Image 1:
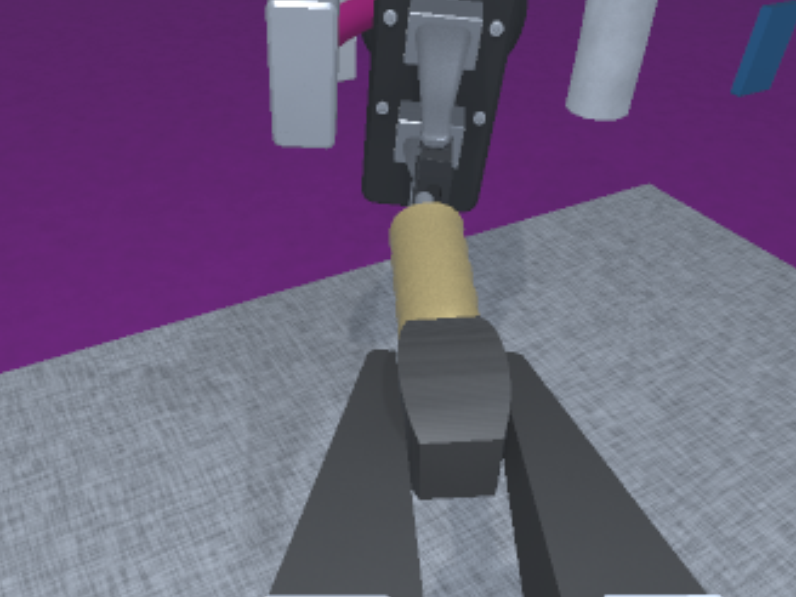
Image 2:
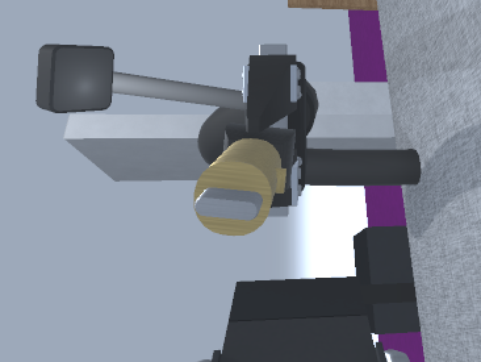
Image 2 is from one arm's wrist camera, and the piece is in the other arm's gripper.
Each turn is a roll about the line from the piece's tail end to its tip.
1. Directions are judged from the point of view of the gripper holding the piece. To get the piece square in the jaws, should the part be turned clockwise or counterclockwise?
Clockwise
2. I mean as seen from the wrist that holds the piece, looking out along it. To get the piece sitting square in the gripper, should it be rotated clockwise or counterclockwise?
Clockwise
